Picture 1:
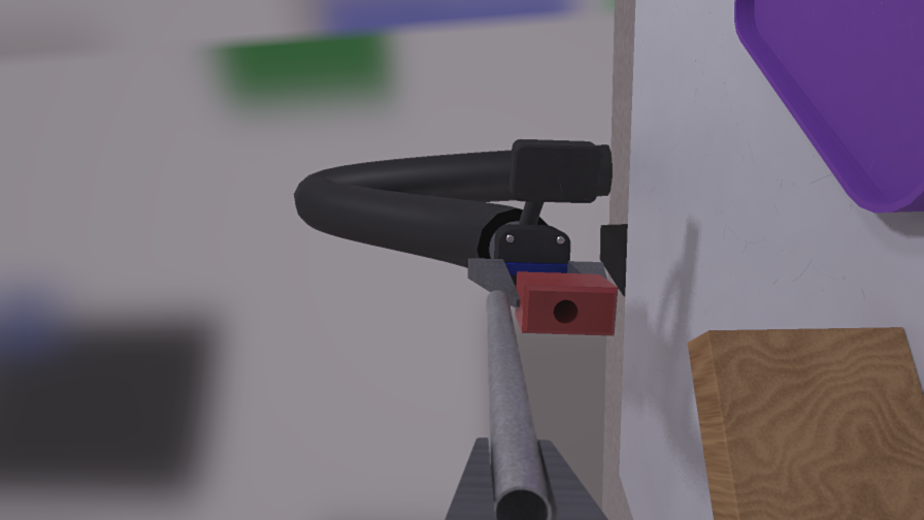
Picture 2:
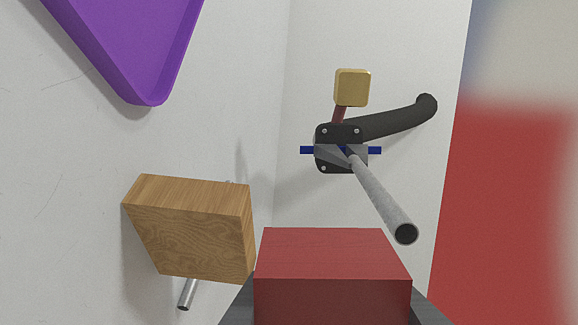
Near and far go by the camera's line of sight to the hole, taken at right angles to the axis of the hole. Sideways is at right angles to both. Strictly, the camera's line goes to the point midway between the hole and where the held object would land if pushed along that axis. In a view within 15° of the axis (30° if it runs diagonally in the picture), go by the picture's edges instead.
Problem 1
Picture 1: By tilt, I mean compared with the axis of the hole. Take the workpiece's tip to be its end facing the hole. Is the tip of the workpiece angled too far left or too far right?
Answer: Too far right

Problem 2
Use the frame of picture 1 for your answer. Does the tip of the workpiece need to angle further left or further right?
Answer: Further left

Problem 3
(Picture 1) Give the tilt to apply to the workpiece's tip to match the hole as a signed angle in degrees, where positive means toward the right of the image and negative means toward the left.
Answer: -2°

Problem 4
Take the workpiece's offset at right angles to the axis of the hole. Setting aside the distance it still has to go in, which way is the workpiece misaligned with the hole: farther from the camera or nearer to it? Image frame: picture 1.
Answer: Nearer

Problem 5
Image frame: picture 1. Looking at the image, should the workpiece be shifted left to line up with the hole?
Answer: No

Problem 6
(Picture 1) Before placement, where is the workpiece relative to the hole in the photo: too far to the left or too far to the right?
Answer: It's too far to the left.
